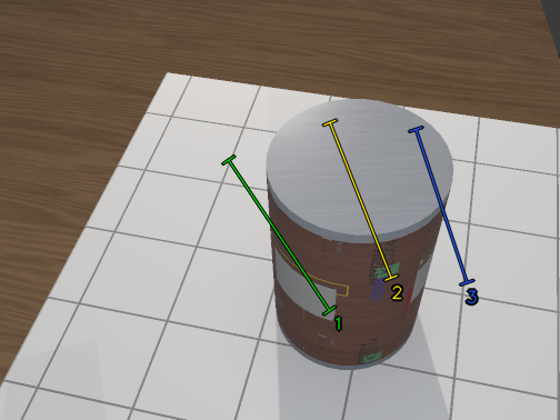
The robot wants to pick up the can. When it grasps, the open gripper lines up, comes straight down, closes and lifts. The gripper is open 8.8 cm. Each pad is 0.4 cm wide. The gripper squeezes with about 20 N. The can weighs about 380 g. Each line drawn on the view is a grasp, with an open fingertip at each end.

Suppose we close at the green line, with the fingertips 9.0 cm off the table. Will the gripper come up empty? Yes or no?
Yes
